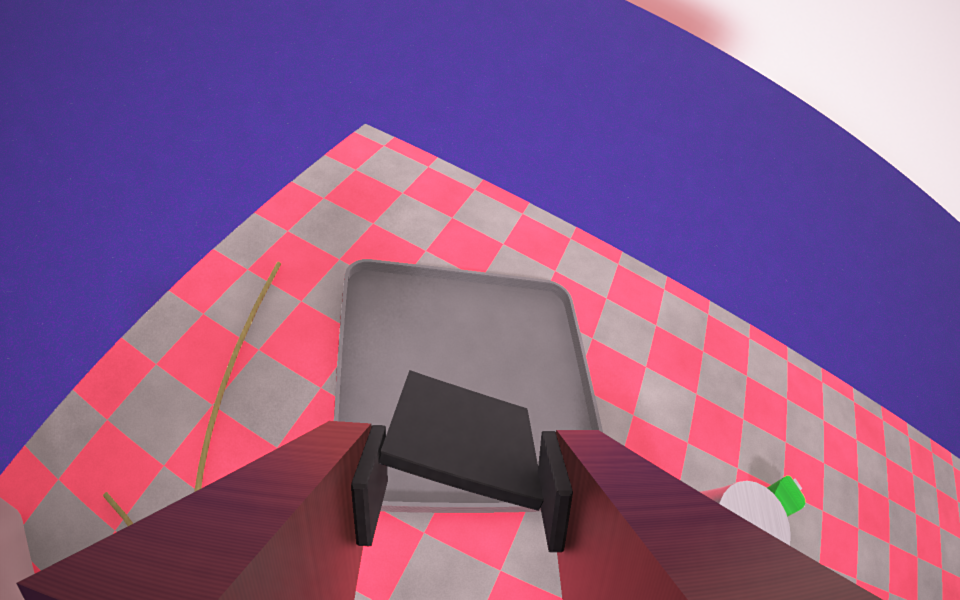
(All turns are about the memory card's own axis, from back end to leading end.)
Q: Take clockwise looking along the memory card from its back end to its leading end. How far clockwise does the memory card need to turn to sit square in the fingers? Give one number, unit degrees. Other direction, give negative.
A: -17
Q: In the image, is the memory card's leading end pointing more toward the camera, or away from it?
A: Away
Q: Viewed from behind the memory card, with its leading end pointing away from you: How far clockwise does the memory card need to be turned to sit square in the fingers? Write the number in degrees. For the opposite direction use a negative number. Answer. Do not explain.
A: -17
